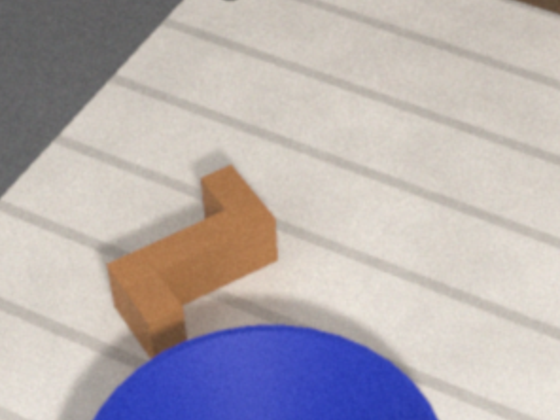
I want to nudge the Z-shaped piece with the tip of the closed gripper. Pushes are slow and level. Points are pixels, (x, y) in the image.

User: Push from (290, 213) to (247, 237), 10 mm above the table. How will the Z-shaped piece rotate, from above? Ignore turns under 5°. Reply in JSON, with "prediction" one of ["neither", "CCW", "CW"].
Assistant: {"prediction": "neither"}
